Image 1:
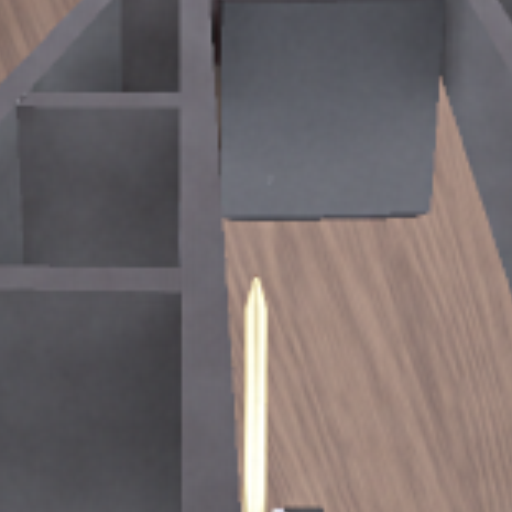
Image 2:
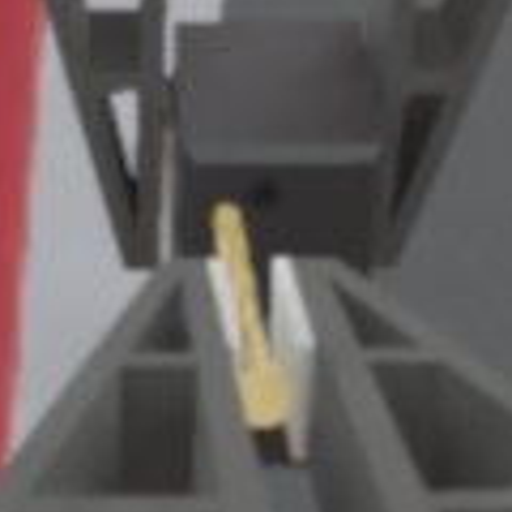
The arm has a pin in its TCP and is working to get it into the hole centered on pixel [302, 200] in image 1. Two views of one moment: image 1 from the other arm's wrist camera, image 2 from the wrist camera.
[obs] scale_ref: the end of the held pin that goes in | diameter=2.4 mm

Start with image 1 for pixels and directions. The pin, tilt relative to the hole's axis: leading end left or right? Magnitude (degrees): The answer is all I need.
1° left
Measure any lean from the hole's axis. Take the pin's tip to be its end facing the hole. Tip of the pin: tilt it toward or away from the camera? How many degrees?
Toward, 19°
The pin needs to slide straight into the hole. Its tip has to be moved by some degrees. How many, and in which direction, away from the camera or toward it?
19 degrees, toward the camera.
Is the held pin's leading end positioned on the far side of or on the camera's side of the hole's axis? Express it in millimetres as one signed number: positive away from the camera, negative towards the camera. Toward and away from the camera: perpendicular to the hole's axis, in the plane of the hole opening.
-4
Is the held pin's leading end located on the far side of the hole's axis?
No
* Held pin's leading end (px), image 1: (256, 276)
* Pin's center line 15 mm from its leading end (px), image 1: (255, 410)
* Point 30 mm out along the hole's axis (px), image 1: (293, 423)
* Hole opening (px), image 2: (264, 194)
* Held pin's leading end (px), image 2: (223, 205)
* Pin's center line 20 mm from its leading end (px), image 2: (239, 278)
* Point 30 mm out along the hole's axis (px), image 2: (287, 391)
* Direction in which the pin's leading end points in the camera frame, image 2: [0.01, -0.23, 0.97]
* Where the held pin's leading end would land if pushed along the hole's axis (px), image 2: (219, 164)
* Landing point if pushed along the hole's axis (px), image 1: (257, 220)
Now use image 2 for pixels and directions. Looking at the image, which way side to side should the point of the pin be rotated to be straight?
Right
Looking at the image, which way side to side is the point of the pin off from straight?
Left
